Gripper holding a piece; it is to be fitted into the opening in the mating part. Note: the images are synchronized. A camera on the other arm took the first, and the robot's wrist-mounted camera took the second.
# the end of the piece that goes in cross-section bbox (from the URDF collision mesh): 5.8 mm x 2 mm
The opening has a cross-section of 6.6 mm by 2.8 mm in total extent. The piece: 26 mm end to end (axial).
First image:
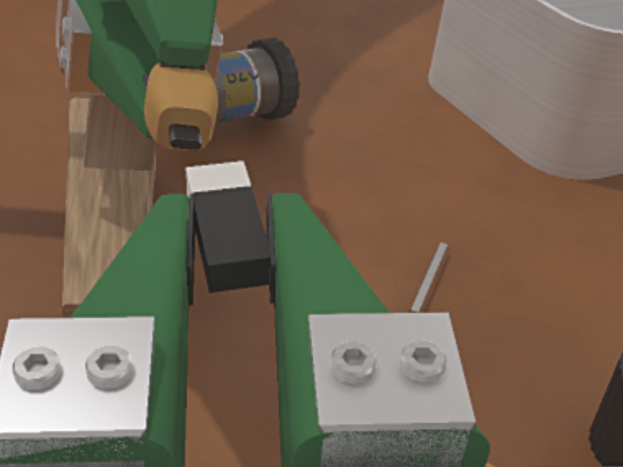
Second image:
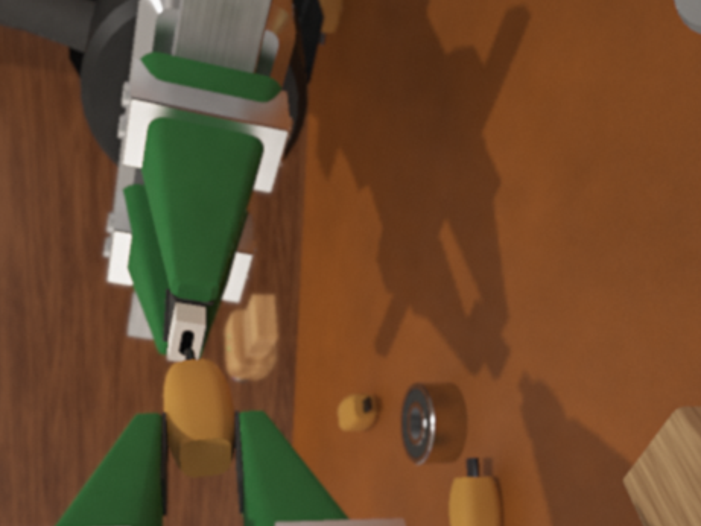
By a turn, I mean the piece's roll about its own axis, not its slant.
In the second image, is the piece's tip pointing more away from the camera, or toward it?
Away
